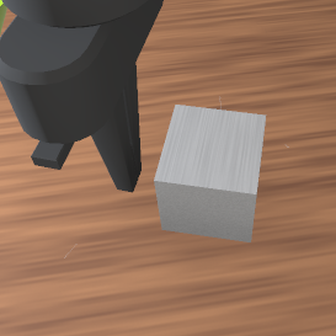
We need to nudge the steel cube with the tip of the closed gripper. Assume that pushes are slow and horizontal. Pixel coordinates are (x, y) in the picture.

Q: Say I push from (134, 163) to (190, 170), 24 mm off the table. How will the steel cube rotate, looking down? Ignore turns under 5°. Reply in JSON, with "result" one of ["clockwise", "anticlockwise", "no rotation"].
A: {"result": "no rotation"}
